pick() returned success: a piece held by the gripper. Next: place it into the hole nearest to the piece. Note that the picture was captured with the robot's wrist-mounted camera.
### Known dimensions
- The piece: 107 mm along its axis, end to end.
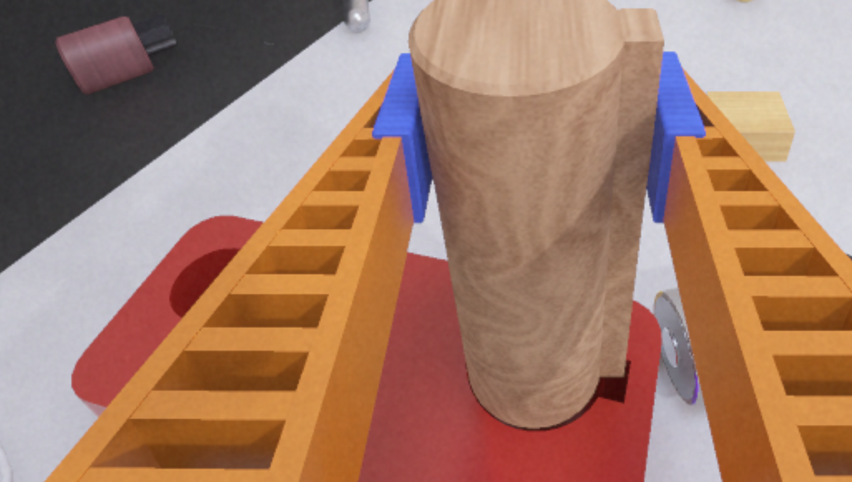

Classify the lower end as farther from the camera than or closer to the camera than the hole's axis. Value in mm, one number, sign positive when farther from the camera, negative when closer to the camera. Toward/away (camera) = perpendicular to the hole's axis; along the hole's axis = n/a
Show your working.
Lower end at [533, 362], hole at [536, 359]
Gap along the axis ≈ 1.5 mm
Pushed straight in, it lands at [534, 365]
Its miss has a component of 6.0 px closer to the camera
Scale that way ≈ 3.48 px/mm
Offset = 6.0 / 3.48 = 1.7 mm
So: -1.7

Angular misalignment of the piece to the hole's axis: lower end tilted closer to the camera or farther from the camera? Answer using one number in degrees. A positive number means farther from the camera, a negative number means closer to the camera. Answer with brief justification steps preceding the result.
Lower end at [533, 362]
50 mm back along its center line: [527, 244]
If it were straight, that would be at [526, 244]
The difference has a component of 0.3 px closer to the camera
At about 3.66 px/mm, that's 0.3 / 3.66 = 0.1 mm
Its rear end leans asin(0.1 / 50) = 0° that way
So: 0

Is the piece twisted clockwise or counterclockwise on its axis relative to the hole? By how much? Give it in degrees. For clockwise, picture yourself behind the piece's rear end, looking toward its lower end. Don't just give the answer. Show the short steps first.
Across its lower end, its midline runs from [462, 363] to [606, 362]
Matched to the hole, that would run from [466, 346] to [605, 380]
So it's rolled about 15° counterclockwise
So: 15° counterclockwise

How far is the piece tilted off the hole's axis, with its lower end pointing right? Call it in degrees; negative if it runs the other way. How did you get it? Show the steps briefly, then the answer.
Lower end at [533, 362]
50 mm back along its center line: [527, 244]
If it were straight, that would be at [526, 244]
The difference has a component of 1.1 px right
At about 4.58 px/mm, that's 1.1 / 4.58 = 0.2 mm
Its rear end leans asin(0.2 / 50) = 0° that way
So: 0
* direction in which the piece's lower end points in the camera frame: [0.04, 0.77, 0.64]
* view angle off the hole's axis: 29°
